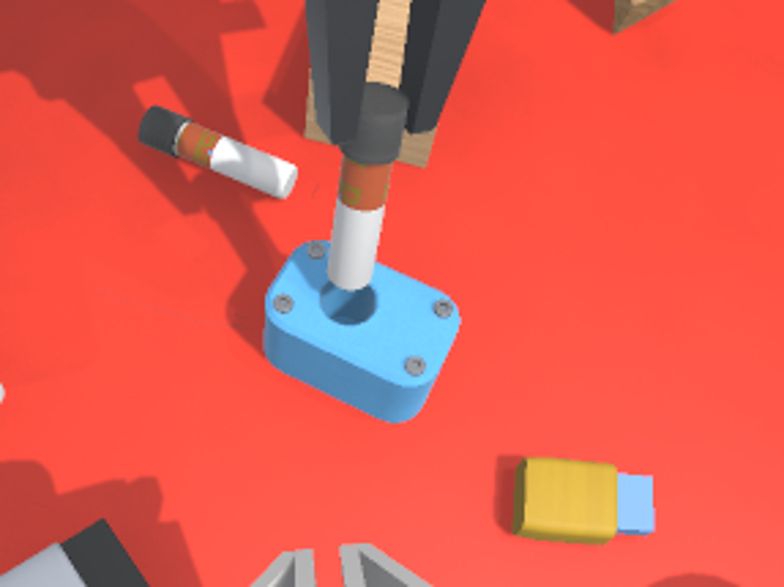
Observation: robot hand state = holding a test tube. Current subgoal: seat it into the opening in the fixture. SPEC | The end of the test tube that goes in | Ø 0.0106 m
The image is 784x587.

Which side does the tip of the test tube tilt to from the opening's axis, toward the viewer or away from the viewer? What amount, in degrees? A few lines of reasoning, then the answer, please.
If it were straight, the test tube would be seen about 32° from end-on
It's seen about 48° from end-on
Its back end leans 48 - 32 = 16° away from the viewer, so its tip points toward the viewer
So: toward, 16°
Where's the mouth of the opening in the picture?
[348, 298]
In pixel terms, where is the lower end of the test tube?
[349, 276]
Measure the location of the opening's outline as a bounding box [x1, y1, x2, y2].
[319, 274, 376, 323]
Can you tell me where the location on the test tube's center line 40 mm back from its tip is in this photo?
[371, 133]
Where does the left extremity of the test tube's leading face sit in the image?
[329, 272]
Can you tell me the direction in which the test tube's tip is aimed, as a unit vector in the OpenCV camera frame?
[-0.08, 0.75, 0.65]
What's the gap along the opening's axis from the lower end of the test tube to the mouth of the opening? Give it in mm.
8.1 mm
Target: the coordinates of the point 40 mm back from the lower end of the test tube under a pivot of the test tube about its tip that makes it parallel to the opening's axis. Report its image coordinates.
[369, 168]
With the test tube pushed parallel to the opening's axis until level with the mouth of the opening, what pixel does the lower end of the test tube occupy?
[345, 293]
